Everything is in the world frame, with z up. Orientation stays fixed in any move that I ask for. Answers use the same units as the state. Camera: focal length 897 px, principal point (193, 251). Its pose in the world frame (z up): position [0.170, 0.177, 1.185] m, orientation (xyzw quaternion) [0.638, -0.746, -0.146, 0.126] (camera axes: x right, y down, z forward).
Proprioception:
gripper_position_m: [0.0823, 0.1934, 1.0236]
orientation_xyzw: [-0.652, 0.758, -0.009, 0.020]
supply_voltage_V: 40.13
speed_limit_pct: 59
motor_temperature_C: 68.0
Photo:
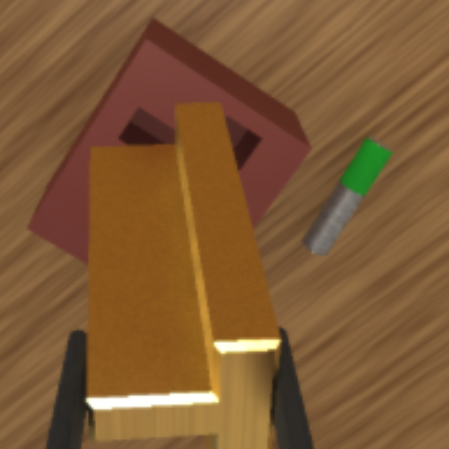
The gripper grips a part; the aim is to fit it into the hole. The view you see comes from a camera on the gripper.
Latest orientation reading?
[-0.652, 0.758, -0.009, 0.020]
